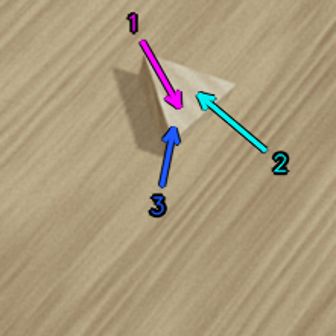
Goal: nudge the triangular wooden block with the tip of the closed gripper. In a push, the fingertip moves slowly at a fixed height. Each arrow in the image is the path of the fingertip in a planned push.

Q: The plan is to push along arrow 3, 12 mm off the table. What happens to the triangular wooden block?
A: It slides along with almost no turn.
